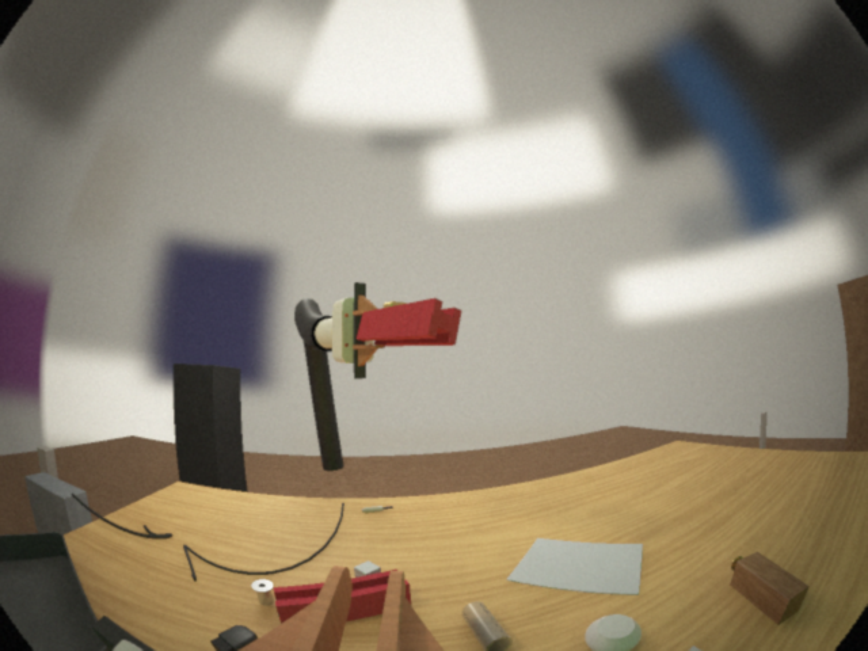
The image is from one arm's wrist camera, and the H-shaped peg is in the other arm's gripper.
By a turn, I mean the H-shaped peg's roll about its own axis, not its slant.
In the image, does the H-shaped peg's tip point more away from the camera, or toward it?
Toward

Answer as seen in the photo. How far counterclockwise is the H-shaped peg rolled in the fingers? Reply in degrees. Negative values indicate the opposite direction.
-15
